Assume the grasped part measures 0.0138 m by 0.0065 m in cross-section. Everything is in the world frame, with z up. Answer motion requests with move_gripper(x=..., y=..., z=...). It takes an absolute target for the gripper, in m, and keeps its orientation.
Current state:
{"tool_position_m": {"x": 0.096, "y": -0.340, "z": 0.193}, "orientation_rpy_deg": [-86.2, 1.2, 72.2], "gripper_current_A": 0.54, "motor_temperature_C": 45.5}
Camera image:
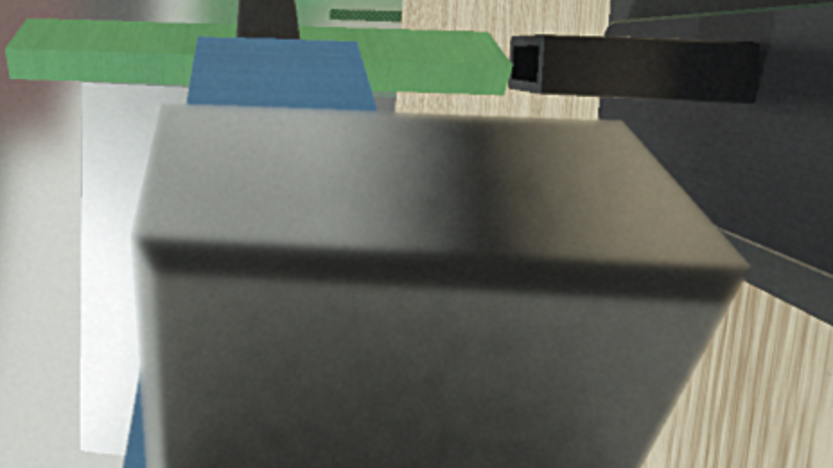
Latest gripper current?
0.54 A

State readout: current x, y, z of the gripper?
{"x": 0.096, "y": -0.340, "z": 0.193}

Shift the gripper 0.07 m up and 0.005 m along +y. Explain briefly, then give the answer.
Now at {"x": 0.096, "y": -0.340, "z": 0.193}
Move by {"x": 0.000, "y": 0.005, "z": 0.070}
x: 0.096 + 0.000 = 0.096
y: -0.340 + 0.005 = -0.335
z: 0.193 + 0.070 = 0.263
Final answer: move_gripper(x=0.096, y=-0.335, z=0.263)

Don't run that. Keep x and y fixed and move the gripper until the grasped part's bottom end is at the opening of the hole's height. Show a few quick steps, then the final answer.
Now at {"x": 0.096, "y": -0.340, "z": 0.193}
Move by {"x": 0.000, "y": 0.000, "z": -0.005}
x: 0.096 + 0.000 = 0.096
y: -0.340 + 0.000 = -0.340
z: 0.193 - 0.005 = 0.188
Final answer: move_gripper(x=0.096, y=-0.340, z=0.188)
